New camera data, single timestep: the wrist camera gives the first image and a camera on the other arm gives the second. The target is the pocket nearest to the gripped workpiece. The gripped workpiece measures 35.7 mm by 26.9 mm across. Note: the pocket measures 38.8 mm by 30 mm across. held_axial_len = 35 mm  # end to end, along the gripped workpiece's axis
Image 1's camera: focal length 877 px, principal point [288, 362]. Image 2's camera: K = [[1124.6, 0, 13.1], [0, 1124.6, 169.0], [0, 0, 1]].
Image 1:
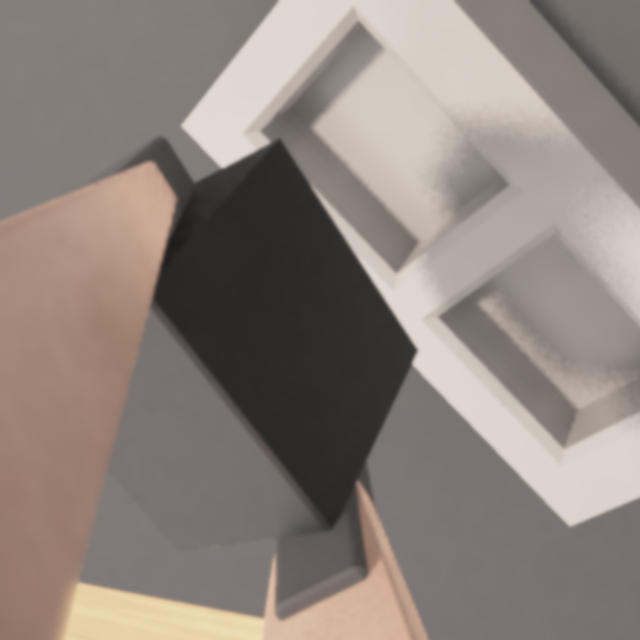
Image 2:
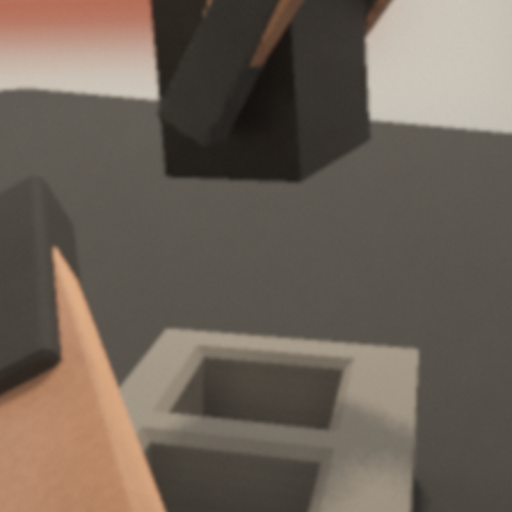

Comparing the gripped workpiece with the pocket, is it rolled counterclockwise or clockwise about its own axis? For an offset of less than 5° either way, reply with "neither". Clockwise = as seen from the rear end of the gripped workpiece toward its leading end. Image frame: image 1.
clockwise
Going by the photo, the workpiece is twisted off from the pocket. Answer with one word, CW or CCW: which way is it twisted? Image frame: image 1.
CW
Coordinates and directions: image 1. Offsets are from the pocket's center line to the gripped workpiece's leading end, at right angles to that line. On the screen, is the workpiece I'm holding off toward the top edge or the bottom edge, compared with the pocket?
top
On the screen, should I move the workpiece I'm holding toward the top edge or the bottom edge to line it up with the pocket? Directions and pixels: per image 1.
bottom
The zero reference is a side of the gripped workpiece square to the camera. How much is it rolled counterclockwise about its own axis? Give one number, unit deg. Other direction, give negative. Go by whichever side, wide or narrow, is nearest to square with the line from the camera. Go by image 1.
-25.5
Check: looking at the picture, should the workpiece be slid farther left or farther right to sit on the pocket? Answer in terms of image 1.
Farther left
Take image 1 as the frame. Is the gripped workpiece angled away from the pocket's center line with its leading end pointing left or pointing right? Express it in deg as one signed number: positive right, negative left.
-1.0
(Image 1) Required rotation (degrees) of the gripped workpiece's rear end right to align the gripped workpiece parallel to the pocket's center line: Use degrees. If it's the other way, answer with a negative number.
-1.0
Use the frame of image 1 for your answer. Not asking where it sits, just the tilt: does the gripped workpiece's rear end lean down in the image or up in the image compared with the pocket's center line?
down
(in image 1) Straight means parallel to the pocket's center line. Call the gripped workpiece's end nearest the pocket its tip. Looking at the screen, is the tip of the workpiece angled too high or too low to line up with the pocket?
Too high
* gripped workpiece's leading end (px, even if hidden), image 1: [281, 276]
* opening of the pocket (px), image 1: [375, 160]
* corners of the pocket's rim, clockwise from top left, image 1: [354, 22], [507, 189], [393, 279], [255, 135]
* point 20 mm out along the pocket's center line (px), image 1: [335, 205]
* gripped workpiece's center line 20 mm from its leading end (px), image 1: [219, 363]
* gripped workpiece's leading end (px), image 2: [270, 159]
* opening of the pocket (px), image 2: [259, 383]
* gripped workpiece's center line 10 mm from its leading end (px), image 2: [267, 108]
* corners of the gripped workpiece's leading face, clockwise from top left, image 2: [169, 177], [247, 139], [367, 141], [299, 182]
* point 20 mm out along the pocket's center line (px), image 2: [260, 286]
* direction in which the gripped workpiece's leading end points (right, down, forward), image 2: [0.11, 0.97, 0.20]
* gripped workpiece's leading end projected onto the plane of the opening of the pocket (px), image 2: [268, 385]
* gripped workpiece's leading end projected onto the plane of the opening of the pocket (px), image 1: [385, 158]
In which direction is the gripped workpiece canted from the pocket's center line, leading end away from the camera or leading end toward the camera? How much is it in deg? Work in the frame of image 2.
3.9° away
